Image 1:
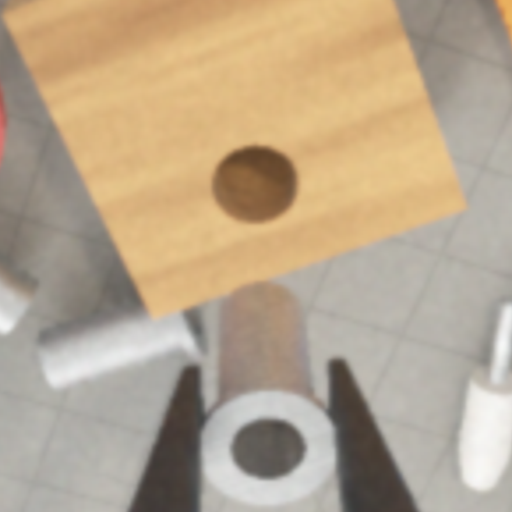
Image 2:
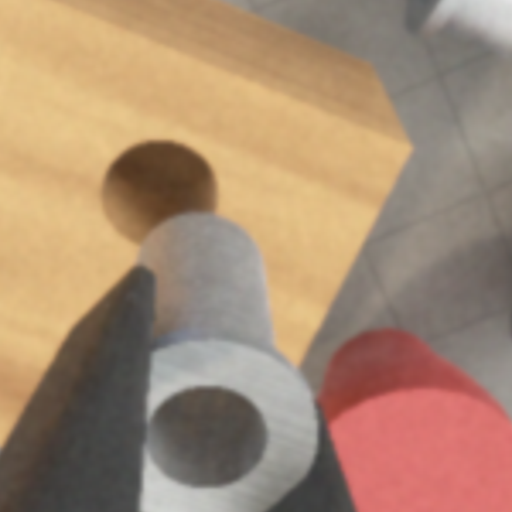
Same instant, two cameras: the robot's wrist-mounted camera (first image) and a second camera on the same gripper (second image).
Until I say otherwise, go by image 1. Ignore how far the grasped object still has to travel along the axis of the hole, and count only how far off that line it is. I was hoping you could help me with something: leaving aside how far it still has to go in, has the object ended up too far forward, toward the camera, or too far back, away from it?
back
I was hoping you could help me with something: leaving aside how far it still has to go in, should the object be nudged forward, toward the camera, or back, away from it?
forward
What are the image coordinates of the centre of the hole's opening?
(255, 184)
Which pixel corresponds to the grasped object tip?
(261, 319)
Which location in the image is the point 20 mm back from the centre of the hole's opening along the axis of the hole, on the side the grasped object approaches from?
(258, 248)
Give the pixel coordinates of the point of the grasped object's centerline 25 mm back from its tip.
(267, 432)
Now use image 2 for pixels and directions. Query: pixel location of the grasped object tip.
(199, 272)
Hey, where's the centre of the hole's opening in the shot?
(160, 195)
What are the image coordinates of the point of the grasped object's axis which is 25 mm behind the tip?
(205, 415)
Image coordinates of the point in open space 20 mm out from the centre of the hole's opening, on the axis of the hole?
(158, 270)
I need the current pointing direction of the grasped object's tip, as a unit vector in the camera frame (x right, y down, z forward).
[-0.02, -0.46, 0.89]
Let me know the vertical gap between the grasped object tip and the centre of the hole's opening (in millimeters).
29.6 mm
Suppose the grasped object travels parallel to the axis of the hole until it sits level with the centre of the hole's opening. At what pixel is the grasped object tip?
(193, 160)
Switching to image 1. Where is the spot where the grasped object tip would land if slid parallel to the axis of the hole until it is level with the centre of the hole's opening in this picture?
(256, 217)
